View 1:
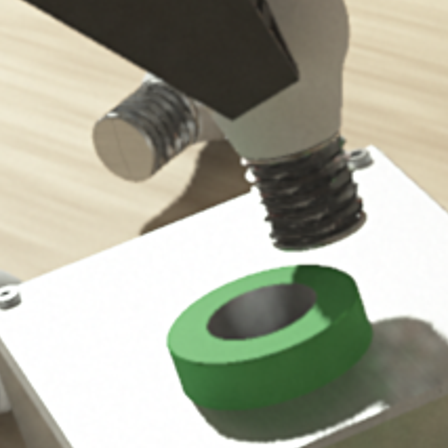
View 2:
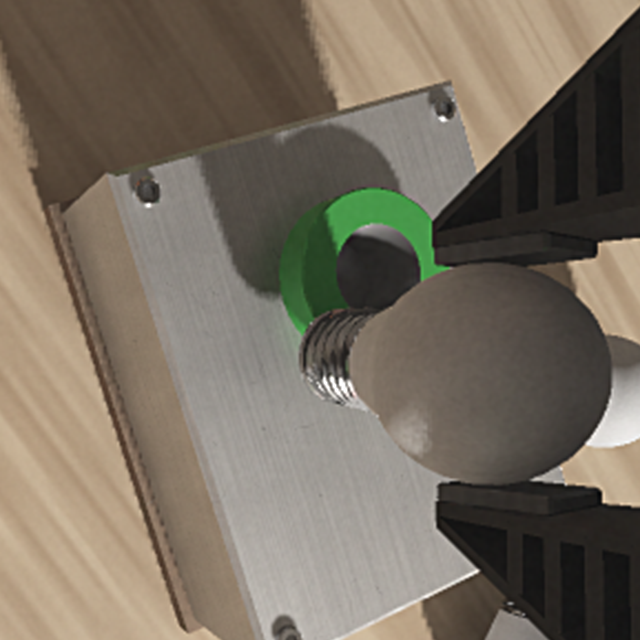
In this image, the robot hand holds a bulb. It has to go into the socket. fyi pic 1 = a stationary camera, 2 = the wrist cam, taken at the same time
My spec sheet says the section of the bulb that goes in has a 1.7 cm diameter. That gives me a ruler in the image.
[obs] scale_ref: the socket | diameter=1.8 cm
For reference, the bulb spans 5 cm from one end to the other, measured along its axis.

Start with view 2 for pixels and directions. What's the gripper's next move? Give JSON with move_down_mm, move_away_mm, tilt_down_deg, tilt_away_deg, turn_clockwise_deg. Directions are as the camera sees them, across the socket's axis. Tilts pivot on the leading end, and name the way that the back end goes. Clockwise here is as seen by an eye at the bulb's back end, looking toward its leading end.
{"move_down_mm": -13.7, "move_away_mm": 12.9, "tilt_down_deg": -5, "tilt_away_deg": 0, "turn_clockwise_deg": 0}
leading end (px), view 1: (320, 233)
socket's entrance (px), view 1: (261, 311)
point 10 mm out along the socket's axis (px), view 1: (242, 257)
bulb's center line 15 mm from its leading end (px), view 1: (293, 149)
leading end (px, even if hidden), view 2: (338, 355)
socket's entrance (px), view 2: (379, 272)
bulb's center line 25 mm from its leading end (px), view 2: (431, 367)
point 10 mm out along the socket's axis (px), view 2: (413, 265)
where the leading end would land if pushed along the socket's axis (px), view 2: (327, 356)
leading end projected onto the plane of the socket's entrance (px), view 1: (327, 252)
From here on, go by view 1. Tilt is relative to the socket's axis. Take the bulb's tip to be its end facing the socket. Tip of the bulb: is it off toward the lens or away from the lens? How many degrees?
Toward the lens, 5°
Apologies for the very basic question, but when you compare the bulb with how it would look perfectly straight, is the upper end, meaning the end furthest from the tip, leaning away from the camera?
Yes
